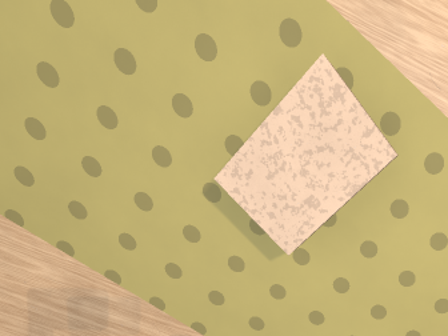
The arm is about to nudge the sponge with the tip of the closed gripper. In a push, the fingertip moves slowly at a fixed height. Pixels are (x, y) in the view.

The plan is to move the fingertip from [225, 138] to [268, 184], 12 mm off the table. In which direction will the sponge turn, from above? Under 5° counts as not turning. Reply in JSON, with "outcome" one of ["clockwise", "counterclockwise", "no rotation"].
{"outcome": "counterclockwise"}
